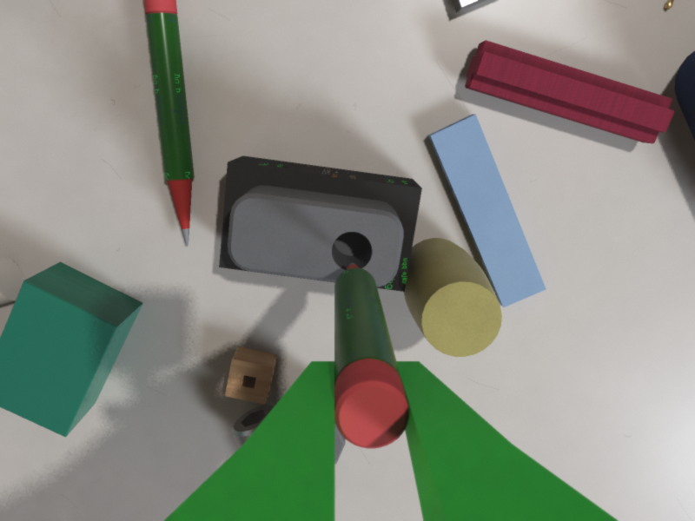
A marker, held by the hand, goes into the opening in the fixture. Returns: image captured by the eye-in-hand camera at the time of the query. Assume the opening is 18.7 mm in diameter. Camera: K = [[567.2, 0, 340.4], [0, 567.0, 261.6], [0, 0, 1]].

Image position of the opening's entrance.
(351, 251)
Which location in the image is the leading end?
(352, 264)
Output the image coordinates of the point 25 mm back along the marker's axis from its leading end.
(354, 279)
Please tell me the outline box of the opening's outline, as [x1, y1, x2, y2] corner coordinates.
[331, 231, 372, 270]
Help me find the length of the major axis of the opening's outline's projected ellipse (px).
40
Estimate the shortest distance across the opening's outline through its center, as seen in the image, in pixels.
39
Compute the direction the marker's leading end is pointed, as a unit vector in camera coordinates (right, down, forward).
[-0.01, -0.24, 0.97]
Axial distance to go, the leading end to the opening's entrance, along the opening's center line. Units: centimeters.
Hard to tell when looking along the axis: about 0.10 to 2.80 cm. A side view would settle it.
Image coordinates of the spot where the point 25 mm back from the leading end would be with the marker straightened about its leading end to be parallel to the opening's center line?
(352, 280)
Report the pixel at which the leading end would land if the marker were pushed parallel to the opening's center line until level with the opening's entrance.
(352, 260)
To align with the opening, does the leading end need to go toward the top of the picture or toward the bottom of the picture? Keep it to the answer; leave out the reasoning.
Up
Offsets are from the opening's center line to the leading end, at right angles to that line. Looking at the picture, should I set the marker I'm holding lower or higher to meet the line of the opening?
higher
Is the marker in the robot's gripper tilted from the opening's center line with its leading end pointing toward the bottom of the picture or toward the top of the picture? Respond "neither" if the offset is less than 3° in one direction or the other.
neither
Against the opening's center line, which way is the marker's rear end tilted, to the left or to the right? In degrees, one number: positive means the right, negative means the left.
1
